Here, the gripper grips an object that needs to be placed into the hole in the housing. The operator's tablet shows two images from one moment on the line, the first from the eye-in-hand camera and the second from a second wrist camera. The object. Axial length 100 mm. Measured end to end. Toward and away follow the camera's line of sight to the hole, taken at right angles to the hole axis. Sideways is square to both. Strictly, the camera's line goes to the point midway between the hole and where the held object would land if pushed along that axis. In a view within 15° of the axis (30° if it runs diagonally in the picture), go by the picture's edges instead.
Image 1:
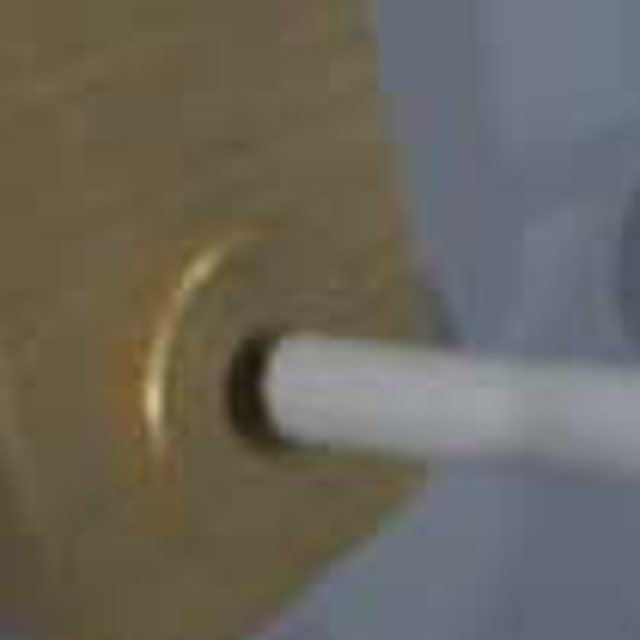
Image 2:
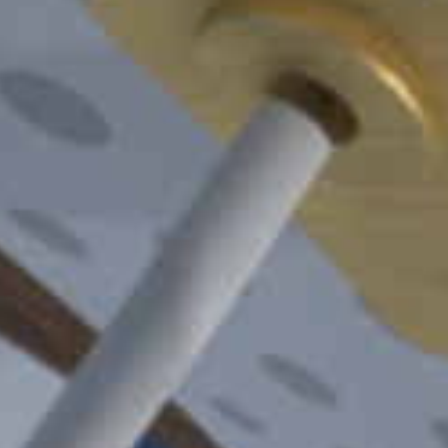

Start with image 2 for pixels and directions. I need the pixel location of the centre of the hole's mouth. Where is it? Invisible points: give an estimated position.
(309, 109)
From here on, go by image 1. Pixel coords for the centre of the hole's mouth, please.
(271, 392)
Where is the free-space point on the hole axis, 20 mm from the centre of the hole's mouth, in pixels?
(462, 439)
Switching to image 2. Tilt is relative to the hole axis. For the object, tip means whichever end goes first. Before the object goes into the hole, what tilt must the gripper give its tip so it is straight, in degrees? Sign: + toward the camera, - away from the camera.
-6°
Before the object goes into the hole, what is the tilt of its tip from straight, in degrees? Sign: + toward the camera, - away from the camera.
+6°
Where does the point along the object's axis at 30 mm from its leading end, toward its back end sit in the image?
(105, 407)
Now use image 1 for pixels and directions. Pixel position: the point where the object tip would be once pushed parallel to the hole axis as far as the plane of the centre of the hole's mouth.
(282, 382)
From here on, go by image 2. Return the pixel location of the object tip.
(292, 126)
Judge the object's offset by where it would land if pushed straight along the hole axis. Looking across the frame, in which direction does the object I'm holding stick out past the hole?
To the left.
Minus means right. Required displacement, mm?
-0.6 mm
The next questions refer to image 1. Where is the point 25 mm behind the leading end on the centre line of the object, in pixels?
(581, 421)
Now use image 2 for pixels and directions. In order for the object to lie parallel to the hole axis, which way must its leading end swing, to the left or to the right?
left
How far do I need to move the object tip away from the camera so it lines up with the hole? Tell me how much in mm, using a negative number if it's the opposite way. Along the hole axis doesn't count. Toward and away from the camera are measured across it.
-1.1
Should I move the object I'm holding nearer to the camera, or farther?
I should move it nearer.
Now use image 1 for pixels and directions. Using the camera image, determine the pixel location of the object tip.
(297, 385)
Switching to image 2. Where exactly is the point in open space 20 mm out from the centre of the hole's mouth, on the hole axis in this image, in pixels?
(216, 301)
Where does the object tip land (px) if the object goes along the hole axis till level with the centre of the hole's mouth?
(300, 111)
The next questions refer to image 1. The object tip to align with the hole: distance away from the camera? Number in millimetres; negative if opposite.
-0.9
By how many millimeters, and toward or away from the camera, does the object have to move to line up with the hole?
0.9 mm toward the camera.
